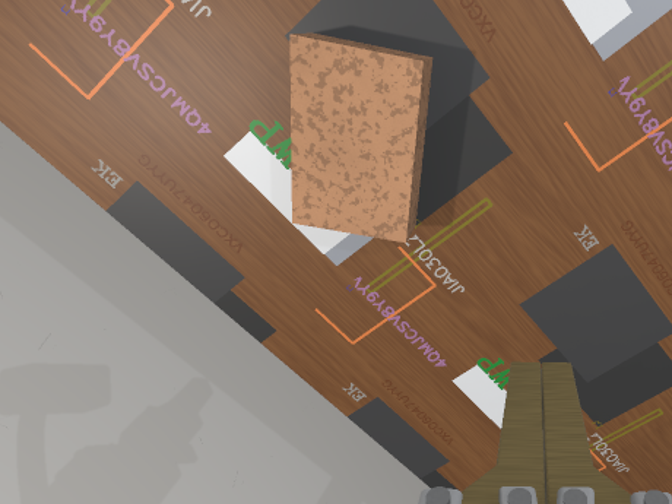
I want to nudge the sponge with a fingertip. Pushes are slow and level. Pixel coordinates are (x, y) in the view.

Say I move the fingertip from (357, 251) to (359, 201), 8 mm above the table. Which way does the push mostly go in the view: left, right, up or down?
up

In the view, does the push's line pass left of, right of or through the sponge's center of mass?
Through it

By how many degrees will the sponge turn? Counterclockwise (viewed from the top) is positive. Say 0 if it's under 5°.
0
